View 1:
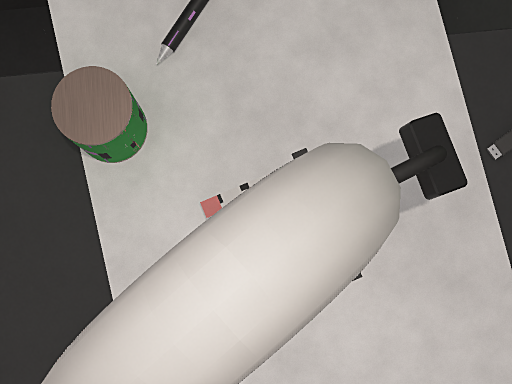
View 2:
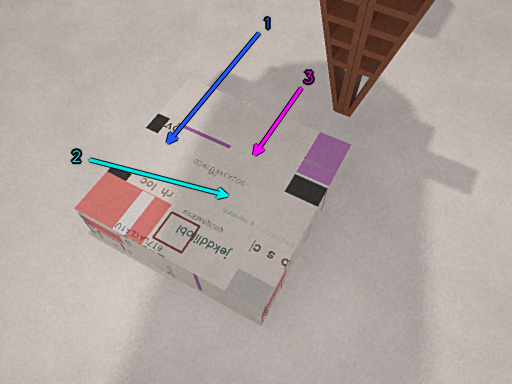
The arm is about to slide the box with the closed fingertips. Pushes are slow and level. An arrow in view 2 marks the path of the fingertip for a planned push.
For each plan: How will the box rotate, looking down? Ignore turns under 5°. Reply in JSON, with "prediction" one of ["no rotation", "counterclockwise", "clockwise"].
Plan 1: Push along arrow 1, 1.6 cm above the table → {"prediction": "counterclockwise"}
